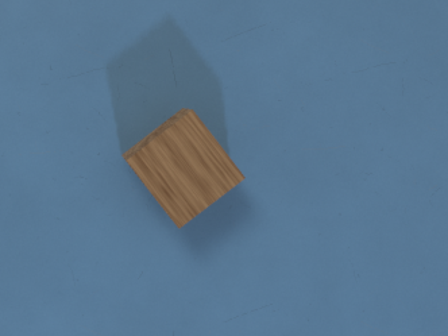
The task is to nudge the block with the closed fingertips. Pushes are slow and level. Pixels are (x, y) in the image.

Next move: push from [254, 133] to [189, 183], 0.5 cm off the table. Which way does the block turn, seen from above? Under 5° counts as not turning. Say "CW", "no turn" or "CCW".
CW
